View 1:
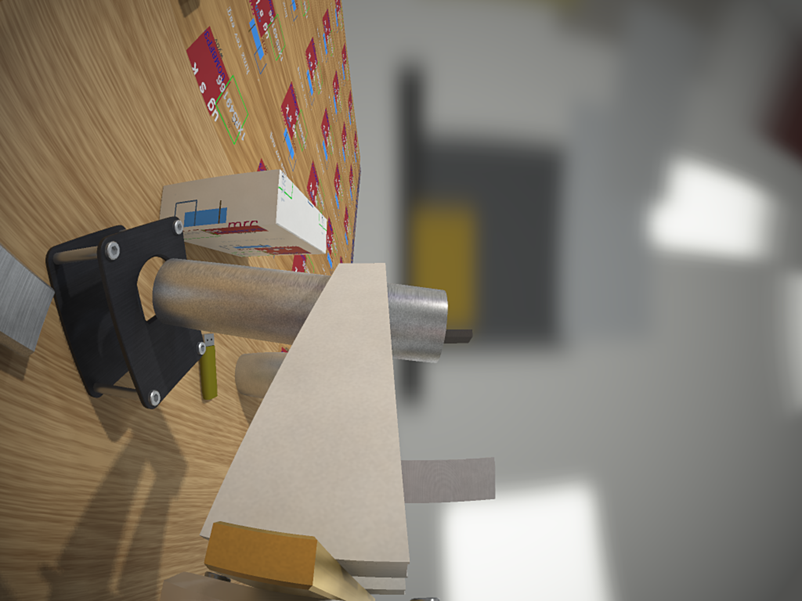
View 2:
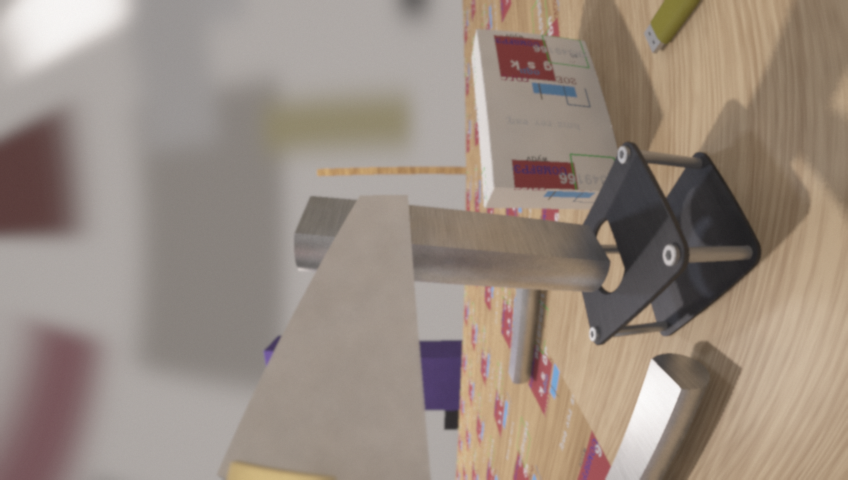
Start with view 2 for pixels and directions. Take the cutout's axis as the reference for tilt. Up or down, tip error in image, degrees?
Down 5°
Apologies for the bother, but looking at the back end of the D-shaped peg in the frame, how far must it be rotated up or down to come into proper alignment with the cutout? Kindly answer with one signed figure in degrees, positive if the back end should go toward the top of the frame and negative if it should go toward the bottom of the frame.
-5°
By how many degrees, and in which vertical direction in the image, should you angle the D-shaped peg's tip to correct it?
5° up
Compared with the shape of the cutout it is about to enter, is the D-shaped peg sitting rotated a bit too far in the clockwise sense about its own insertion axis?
No
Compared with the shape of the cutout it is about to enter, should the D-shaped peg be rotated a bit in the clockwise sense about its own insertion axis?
Yes
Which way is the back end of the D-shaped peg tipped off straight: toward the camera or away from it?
The back end is tipped toward the camera.
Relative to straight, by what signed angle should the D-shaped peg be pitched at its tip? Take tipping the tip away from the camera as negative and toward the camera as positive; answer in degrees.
+6°
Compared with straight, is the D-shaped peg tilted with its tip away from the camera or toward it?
It's tilted with its tip away from the camera.
